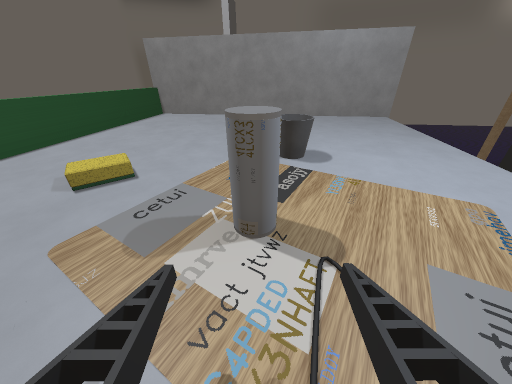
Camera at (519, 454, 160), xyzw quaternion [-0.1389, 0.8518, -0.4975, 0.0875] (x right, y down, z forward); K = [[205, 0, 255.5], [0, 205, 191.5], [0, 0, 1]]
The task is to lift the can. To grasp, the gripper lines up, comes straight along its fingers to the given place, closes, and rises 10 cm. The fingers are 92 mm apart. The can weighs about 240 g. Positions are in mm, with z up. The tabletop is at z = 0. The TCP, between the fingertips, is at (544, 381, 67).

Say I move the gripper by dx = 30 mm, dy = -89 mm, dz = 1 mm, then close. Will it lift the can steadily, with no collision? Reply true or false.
false
